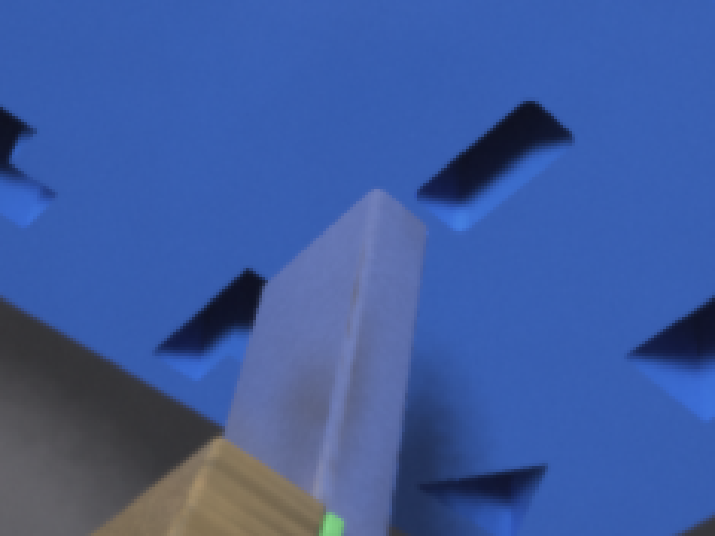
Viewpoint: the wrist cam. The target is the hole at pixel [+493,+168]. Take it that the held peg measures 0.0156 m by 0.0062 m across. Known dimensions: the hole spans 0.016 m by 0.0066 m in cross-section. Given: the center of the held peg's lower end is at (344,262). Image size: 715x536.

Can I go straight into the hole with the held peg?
No. Swing the held peg's back end 2.1° right and 4.6° away from the camera, pivoting on its tip. Move the held peg 12.6 mm right and 0.7 mm away from the camera. Then slide it straight in.
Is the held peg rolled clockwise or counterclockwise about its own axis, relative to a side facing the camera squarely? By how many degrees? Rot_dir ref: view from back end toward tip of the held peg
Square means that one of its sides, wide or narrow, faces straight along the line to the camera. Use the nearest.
clockwise, 31.0°
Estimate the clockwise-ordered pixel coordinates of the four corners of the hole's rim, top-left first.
(410,195), (530,95), (579,140), (460,235)
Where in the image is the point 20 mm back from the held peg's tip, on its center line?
(311,421)
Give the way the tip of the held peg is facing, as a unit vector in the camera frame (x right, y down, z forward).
[0.00, -0.72, 0.69]
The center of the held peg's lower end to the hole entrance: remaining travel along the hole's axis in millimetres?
16.0 mm
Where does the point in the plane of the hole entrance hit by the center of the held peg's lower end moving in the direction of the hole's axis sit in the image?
(358,148)
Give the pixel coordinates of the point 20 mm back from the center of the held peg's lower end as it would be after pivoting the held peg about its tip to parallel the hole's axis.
(321,437)
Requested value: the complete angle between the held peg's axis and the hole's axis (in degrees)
5.1°
